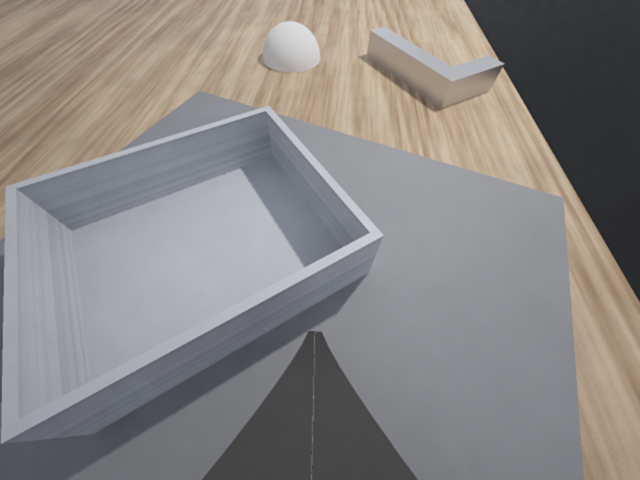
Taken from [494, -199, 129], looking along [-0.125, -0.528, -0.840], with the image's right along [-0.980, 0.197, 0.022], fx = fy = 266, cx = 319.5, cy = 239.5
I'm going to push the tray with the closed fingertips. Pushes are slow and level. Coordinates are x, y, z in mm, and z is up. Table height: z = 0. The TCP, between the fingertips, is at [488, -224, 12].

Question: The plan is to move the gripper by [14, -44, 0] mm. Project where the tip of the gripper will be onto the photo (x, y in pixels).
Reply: [271, 254]

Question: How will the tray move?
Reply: It slides, and turns counterclockwise by about 10° (seen from above).

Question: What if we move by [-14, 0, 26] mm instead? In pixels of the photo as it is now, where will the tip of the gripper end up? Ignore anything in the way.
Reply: [355, 314]

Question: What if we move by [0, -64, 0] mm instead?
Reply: [293, 220]
